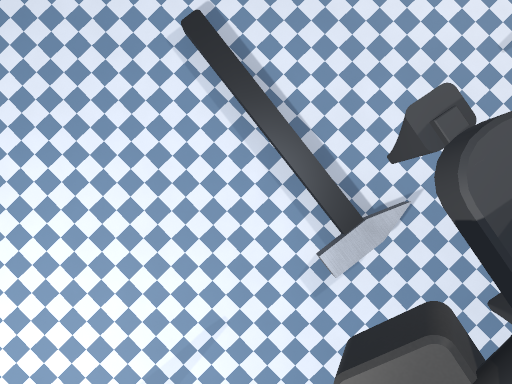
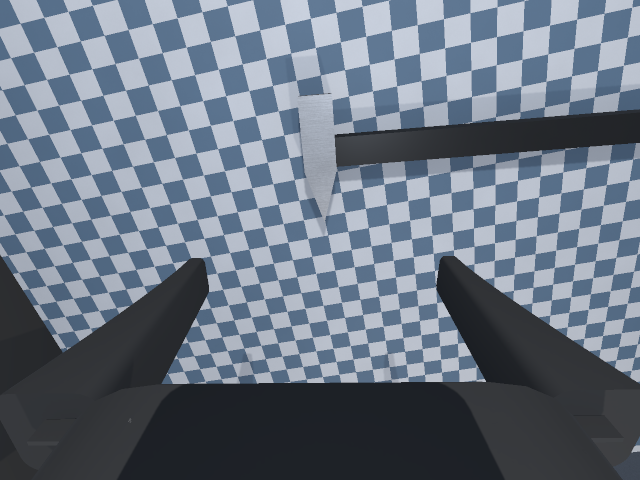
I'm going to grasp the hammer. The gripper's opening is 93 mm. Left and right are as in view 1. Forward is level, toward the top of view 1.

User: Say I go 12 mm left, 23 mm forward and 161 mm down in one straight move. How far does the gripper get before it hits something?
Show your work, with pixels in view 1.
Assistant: Path of the gripper's tip: [450, 225] to [363, 192]
Height above the table: 139 mm to -21 mm
After 142 mm, a finger hits the table at [334, 154].
Answer: About 142 mm
